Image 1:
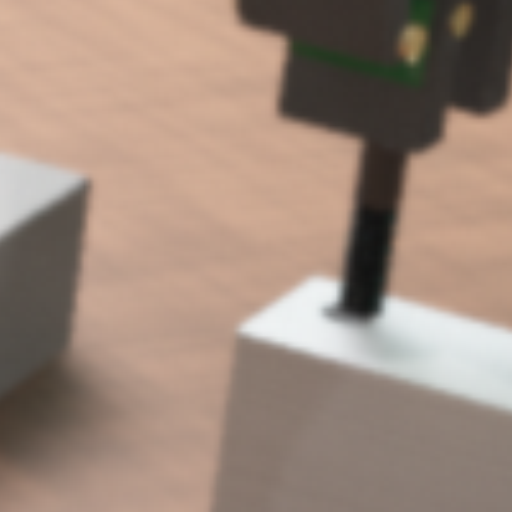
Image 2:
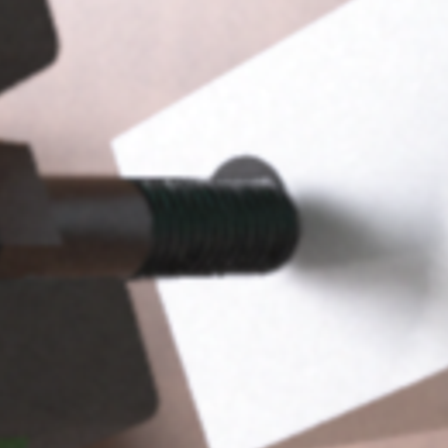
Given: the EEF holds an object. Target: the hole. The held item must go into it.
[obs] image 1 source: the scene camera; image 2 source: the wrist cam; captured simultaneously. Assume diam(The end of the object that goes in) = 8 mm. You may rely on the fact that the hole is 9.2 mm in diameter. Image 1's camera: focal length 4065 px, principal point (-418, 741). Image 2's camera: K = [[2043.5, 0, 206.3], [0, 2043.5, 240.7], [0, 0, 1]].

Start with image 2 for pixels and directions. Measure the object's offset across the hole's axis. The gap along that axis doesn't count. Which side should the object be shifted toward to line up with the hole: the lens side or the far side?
the far side
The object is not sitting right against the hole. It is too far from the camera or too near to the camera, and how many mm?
Too near to the camera, by 4 mm.
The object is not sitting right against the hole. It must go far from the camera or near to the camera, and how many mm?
Far from the camera, by 4 mm.
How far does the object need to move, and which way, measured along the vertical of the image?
1 mm toward the top
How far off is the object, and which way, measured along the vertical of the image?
1 mm toward the bottom
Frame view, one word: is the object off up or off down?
down
